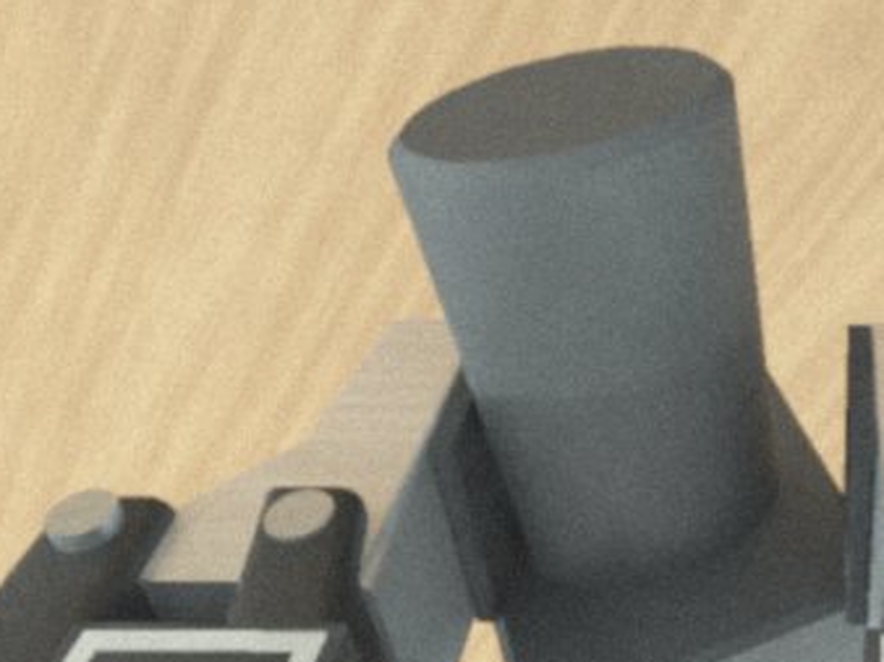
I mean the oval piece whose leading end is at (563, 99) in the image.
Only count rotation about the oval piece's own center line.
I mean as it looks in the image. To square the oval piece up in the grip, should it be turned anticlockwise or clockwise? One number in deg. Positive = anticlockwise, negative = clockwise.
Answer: -24
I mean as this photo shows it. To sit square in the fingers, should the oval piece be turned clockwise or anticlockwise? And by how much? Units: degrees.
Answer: clockwise, 24°
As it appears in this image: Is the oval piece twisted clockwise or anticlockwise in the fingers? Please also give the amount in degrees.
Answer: anticlockwise, 24°
